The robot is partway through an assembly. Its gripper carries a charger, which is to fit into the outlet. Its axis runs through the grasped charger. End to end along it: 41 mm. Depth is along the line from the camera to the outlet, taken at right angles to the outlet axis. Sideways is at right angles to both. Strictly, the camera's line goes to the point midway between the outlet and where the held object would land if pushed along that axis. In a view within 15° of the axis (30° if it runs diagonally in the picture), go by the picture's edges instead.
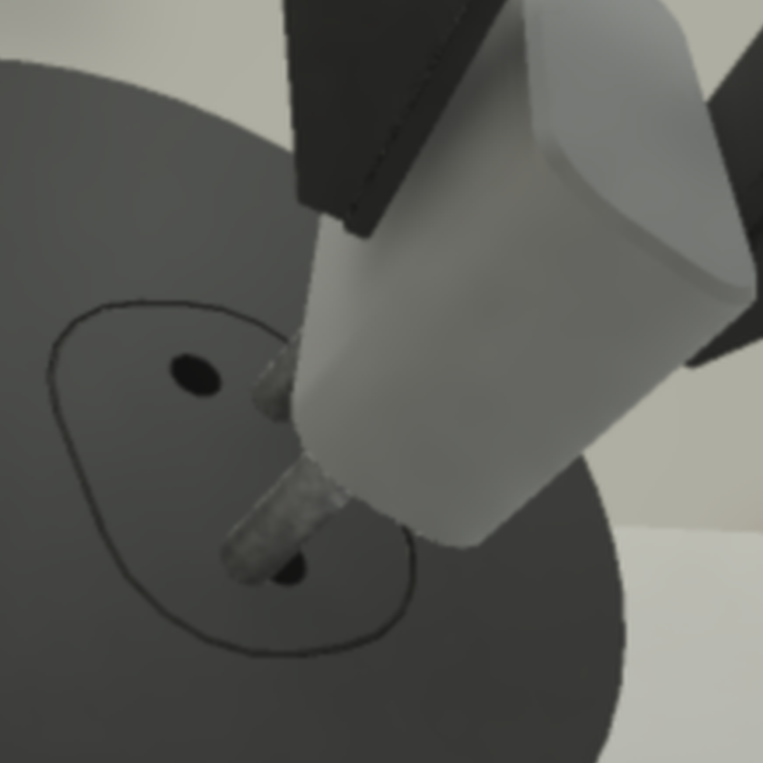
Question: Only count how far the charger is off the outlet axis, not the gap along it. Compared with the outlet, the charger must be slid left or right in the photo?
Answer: Left

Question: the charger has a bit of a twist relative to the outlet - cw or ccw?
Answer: cw

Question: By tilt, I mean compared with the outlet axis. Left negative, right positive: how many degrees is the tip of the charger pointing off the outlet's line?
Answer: -6°

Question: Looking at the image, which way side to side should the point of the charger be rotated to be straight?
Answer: Right

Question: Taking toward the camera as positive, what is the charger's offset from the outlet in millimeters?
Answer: 4.2 mm

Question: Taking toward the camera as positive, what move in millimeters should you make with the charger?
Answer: -4.2 mm

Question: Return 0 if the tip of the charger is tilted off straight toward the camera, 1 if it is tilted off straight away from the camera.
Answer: 0

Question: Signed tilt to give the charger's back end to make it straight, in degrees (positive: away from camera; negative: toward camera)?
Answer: -6°
